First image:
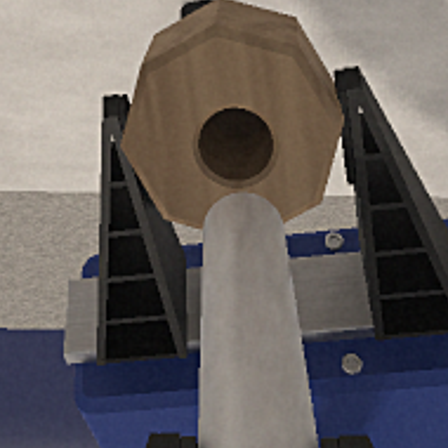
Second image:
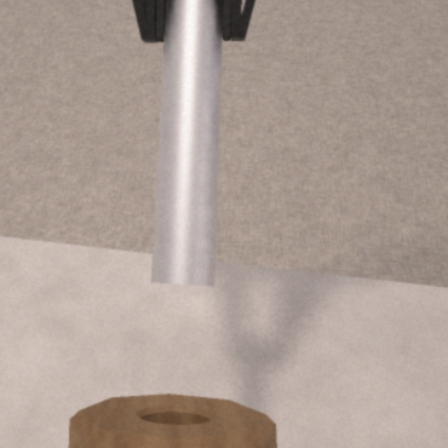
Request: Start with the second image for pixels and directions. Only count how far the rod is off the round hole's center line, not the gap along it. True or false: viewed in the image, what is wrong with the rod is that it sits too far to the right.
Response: True
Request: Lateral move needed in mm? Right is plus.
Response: -1.7 mm
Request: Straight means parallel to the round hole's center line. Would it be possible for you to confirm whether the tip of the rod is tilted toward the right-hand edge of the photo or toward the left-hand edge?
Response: It is tilted toward the left-hand edge.
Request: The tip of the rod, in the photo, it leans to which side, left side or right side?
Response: left
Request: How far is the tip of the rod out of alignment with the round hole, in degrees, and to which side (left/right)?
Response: 3 degrees, left
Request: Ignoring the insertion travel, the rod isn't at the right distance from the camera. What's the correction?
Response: Move it farther from the camera.
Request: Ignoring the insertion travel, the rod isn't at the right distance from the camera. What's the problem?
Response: It's too close to the camera.
